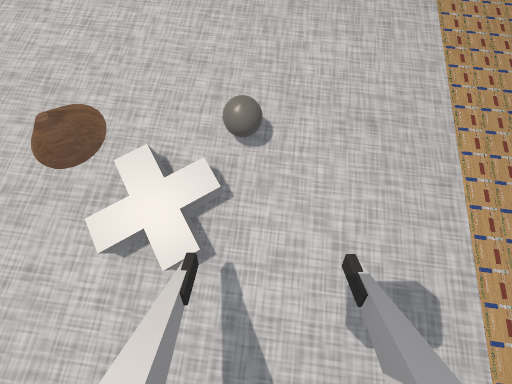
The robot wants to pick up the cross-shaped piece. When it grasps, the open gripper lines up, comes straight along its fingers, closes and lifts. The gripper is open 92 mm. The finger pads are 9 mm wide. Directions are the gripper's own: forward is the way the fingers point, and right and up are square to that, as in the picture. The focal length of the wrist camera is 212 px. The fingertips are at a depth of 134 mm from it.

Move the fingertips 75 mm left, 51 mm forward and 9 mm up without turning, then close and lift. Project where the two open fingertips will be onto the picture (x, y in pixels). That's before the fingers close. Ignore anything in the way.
(117, 198) and (231, 199)

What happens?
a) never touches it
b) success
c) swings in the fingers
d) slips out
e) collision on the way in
e

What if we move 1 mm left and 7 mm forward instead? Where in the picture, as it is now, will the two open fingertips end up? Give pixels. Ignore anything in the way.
(197, 249) and (337, 251)

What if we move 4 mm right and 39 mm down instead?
(210, 293) and (335, 294)
